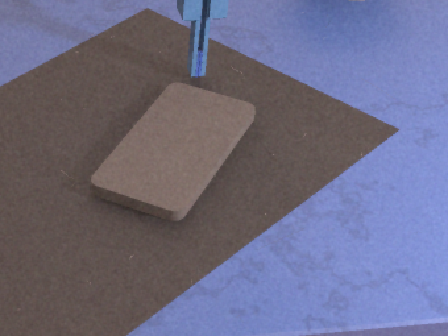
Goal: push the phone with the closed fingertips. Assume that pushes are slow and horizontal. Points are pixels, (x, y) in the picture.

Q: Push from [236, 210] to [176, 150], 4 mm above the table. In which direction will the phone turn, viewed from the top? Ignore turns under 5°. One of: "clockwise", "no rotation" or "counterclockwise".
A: clockwise
